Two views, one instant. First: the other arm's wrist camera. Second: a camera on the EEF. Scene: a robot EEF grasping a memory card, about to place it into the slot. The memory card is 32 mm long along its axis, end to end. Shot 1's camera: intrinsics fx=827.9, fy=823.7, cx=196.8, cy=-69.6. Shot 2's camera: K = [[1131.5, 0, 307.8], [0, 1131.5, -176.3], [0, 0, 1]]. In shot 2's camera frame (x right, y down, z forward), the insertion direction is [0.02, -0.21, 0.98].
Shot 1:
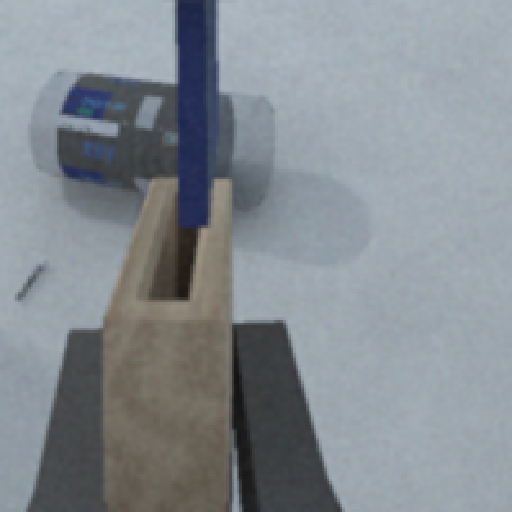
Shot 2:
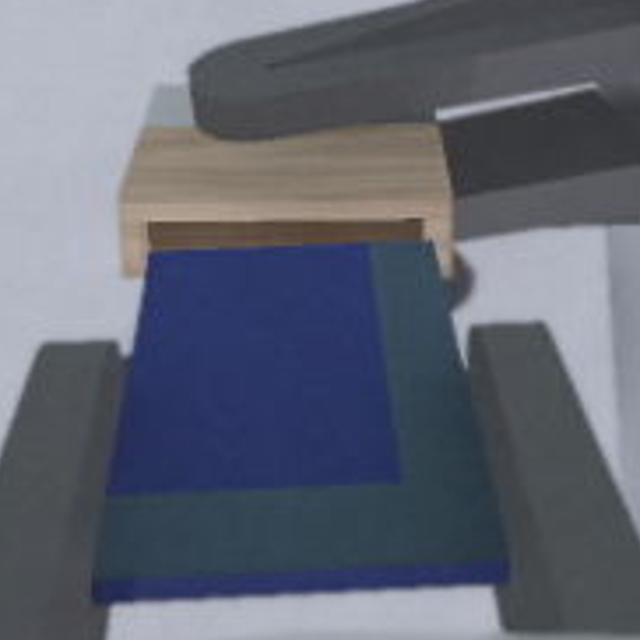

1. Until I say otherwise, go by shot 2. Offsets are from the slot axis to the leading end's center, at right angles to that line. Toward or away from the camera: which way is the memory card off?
Toward the camera

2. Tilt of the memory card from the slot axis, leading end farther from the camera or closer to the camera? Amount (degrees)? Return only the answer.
0.0°
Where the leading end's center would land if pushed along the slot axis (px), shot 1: [202, 234]
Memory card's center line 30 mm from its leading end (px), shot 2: [301, 553]
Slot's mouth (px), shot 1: [180, 230]
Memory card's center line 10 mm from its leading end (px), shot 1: [200, 49]
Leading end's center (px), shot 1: [202, 169]
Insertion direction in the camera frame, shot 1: [0.01, 1.00, 0.00]
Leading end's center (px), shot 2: [291, 255]
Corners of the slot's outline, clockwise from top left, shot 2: [146, 226], [423, 222], [423, 252], [147, 255]
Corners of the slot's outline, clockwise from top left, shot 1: [175, 185], [205, 185], [188, 296], [146, 295]
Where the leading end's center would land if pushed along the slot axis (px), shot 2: [293, 220]

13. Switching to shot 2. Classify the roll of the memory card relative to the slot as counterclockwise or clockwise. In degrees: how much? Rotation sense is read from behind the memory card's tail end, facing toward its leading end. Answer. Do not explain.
0.0°

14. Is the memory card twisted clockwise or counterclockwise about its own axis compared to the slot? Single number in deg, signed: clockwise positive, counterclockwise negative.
0.0
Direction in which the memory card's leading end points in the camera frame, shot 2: [-0.03, -0.21, 0.98]
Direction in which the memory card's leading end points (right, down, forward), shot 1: [0.02, 1.00, 0.05]
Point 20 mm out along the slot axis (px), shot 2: [274, 396]
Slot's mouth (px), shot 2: [284, 239]
